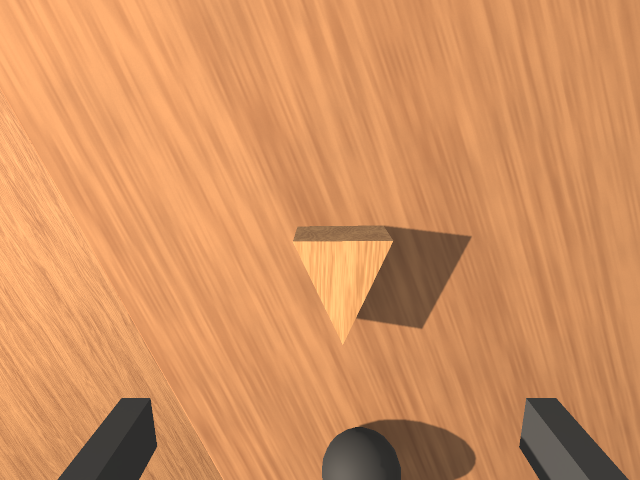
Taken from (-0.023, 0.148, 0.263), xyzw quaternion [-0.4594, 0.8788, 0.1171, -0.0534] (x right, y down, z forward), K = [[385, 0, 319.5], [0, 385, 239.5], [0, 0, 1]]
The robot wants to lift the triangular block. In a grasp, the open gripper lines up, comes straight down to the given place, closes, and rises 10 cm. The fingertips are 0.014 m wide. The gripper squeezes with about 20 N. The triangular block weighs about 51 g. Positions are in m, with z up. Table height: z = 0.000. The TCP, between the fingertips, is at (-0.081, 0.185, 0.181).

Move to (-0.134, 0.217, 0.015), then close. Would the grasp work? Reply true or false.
true
